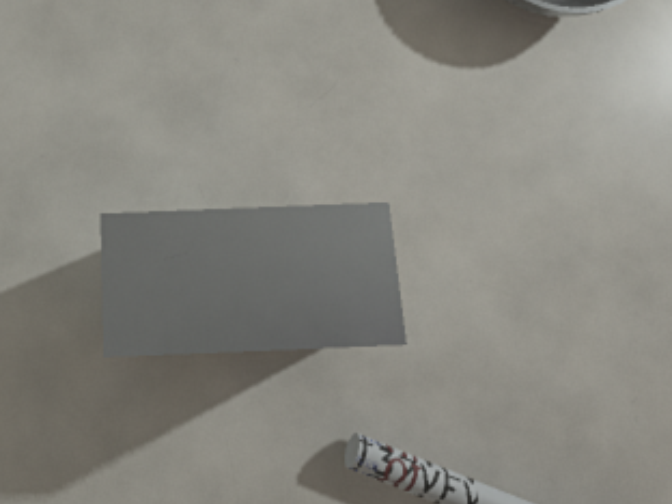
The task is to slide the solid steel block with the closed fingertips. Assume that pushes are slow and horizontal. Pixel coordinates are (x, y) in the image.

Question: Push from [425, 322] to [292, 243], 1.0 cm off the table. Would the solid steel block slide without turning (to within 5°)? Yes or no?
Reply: No
